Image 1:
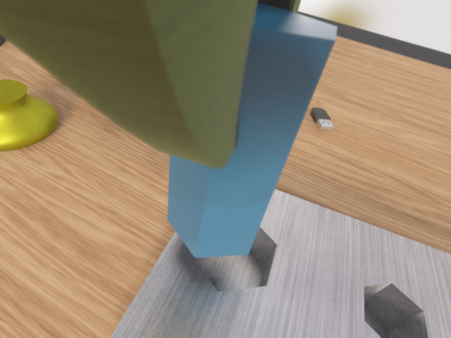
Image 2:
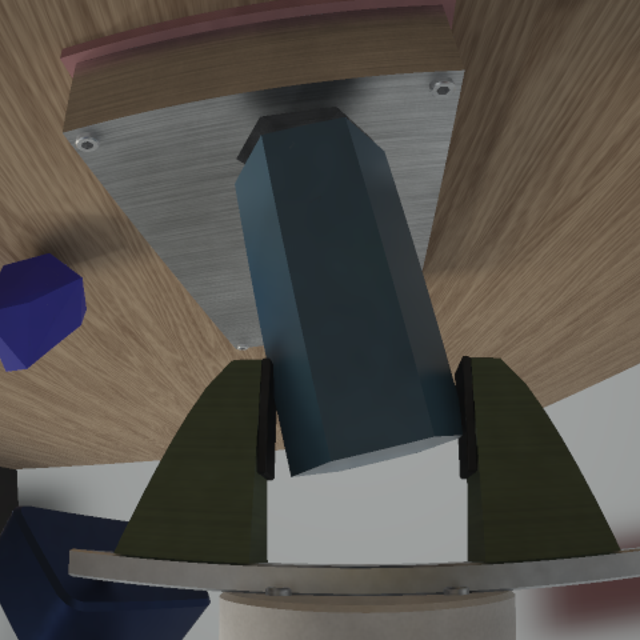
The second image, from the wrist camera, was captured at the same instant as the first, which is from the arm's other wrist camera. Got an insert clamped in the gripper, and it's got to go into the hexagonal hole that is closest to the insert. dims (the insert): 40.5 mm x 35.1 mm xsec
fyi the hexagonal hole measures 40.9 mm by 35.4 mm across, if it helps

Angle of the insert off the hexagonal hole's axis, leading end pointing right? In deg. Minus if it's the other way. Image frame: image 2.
-6

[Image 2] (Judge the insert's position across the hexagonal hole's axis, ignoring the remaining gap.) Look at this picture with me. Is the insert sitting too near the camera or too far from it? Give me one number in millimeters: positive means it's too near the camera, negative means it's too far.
+11.6 mm

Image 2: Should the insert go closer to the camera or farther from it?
Farther

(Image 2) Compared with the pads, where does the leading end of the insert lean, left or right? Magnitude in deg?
left, 13°

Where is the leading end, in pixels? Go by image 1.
(216, 219)

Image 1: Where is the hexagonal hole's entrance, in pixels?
(234, 248)

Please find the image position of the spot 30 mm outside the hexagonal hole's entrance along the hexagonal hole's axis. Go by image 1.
(247, 210)

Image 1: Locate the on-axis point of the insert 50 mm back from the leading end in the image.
(239, 114)

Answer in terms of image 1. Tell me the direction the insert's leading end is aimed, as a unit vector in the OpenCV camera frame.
[-0.17, 0.76, 0.63]

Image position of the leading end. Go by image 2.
(309, 166)

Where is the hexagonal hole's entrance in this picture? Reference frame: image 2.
(304, 148)

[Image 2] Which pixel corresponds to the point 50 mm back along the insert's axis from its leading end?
(353, 343)

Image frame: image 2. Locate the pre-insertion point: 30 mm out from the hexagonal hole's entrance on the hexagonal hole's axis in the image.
(313, 237)

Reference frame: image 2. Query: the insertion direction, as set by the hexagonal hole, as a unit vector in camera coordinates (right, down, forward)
[-0.12, -0.96, 0.25]

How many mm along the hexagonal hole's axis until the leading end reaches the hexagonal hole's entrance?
14.4 mm

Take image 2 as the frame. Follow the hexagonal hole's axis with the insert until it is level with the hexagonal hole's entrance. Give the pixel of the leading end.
(305, 124)

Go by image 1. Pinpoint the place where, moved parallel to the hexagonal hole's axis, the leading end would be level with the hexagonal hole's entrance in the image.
(212, 236)

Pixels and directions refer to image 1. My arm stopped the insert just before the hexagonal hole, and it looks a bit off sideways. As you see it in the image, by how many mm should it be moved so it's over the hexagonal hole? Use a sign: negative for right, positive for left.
-11.3 mm
